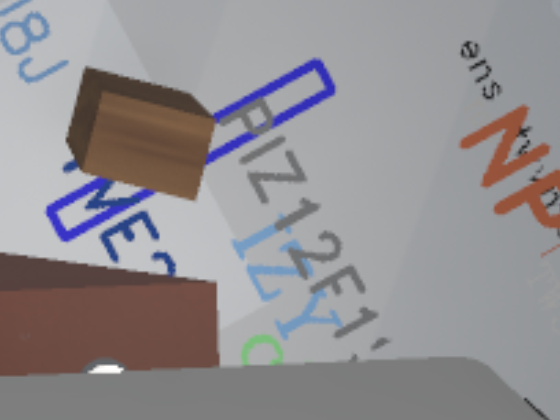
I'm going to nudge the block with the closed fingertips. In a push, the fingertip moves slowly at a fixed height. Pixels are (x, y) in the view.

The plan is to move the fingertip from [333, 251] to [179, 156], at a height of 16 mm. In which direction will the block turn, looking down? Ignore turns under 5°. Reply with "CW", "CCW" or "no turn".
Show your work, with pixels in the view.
In the view, it goes mostly left.
The center of mass is at [137, 130]. Projected to the push's height, it's at [140, 133].
The push's line passes through the center of mass.
Pushing left, through the center of mass, slides it with almost no turn.
Answer: no turn
